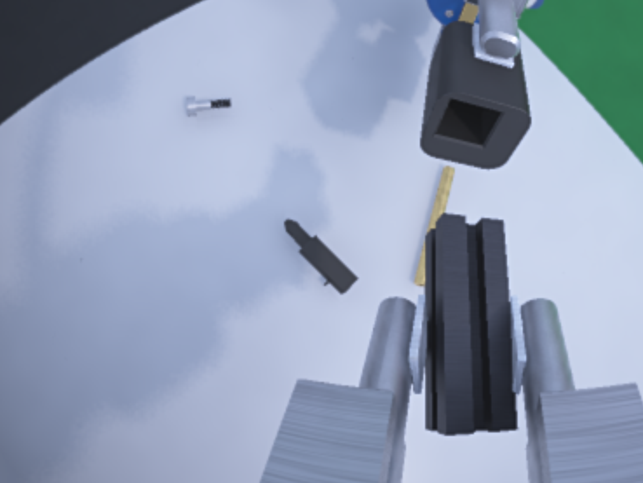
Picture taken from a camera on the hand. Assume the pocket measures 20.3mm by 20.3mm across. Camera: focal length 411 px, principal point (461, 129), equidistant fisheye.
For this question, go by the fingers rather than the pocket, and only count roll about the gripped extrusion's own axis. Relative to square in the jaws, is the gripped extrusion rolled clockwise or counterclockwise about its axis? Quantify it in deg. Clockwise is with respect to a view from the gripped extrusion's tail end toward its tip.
Clockwise, 20°

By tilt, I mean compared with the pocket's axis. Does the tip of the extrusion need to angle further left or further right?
Further right

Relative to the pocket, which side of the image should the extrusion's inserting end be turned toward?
Right

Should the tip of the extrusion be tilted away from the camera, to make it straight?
Yes

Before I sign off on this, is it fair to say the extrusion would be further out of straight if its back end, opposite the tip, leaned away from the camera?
Yes
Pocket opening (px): (467, 125)
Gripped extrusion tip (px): (462, 228)
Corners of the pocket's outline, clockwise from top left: (450, 100), (501, 113), (482, 147), (435, 135)
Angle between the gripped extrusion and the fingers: 34°
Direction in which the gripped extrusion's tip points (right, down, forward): [-0.03, -0.80, 0.59]
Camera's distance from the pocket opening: 16.0 cm
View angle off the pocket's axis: 45°
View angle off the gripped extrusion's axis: 67°
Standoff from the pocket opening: 44.4 mm
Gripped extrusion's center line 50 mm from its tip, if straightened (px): (459, 382)
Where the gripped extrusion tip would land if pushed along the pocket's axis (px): (464, 130)
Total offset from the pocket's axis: 3.0 mm
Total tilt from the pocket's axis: 8°
